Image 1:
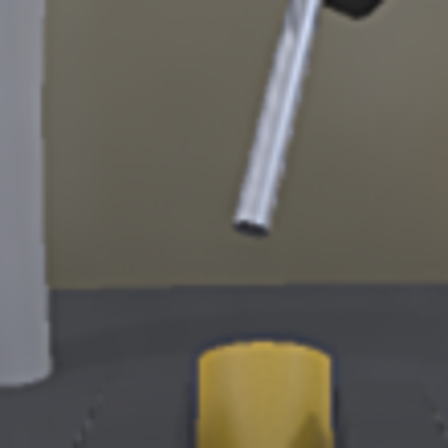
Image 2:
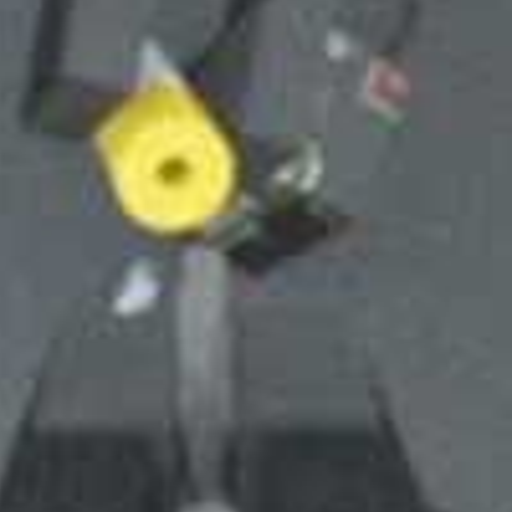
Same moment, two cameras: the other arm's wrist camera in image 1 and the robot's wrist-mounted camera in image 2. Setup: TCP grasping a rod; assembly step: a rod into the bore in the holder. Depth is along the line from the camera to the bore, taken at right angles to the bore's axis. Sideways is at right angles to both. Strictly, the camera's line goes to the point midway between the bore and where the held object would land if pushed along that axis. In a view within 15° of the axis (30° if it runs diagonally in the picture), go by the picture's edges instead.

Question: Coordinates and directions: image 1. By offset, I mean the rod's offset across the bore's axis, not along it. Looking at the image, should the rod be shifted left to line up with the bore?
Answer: No
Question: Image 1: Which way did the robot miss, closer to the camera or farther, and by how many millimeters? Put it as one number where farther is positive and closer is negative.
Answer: +4.6 mm
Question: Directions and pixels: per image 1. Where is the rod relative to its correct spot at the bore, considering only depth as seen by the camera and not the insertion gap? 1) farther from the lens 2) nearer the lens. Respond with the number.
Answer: 1
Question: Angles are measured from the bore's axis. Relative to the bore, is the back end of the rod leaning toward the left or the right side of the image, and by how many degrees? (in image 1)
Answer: Toward the right side, 12 degrees
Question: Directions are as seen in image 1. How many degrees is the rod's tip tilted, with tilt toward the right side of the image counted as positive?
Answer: -12°
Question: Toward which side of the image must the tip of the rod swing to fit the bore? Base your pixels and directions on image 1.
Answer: Right
